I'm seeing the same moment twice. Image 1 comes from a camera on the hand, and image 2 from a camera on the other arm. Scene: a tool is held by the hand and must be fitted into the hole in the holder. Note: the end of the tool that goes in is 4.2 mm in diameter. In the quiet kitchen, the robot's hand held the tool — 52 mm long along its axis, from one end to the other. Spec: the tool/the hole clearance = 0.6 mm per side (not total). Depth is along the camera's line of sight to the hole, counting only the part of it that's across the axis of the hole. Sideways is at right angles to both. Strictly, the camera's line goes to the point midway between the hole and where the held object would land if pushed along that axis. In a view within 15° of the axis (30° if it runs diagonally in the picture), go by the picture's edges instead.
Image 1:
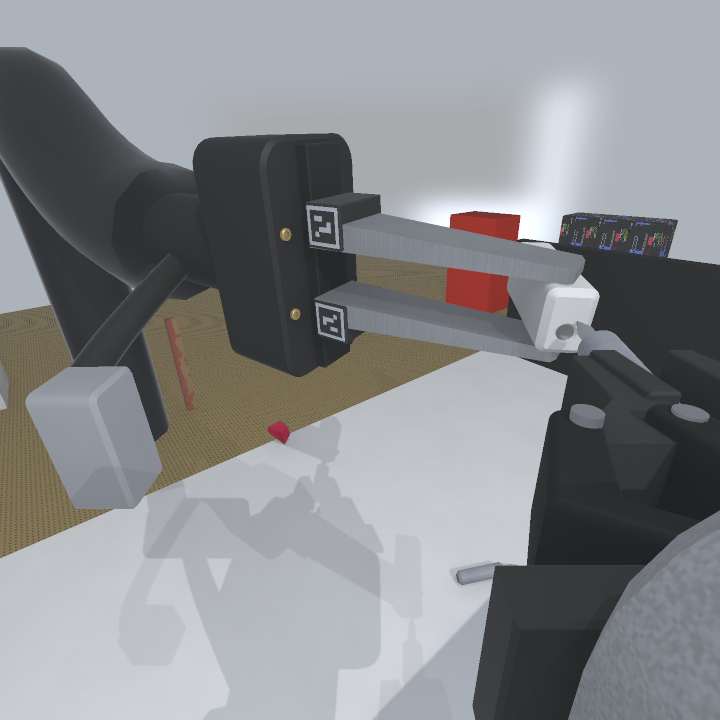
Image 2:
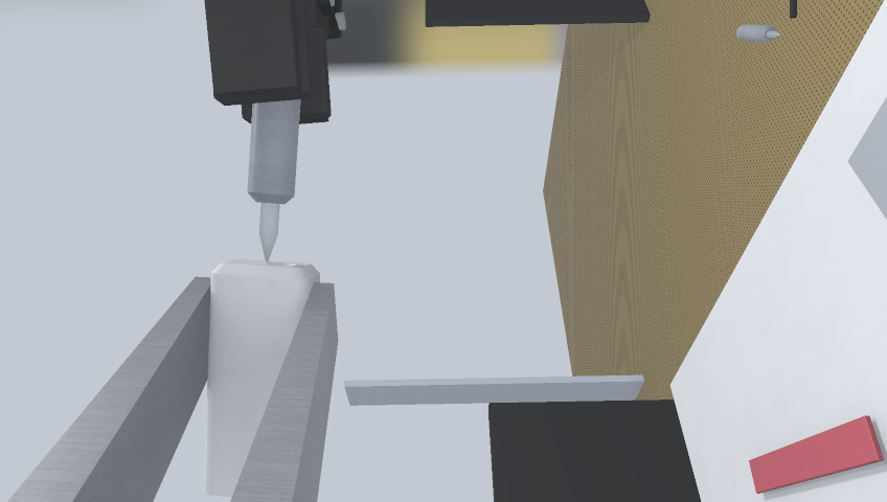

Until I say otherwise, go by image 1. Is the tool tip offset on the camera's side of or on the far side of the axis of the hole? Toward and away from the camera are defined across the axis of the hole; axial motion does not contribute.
camera's side
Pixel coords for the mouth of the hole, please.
(565, 333)
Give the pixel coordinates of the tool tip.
(577, 322)
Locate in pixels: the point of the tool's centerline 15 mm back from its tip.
(597, 347)
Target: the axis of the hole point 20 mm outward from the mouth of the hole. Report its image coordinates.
(588, 368)
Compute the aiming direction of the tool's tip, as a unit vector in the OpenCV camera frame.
[0.08, -0.51, 0.85]
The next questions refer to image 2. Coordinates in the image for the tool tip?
(266, 261)
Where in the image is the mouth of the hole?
(281, 264)
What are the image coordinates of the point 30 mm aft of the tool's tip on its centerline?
(275, 129)
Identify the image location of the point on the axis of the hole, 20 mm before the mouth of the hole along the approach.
(285, 174)
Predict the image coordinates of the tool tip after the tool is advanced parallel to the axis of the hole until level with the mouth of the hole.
(266, 262)
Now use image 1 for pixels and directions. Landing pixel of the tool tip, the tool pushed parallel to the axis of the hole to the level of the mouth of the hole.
(577, 321)
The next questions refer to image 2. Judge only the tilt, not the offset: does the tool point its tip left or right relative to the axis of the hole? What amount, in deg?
left, 1°
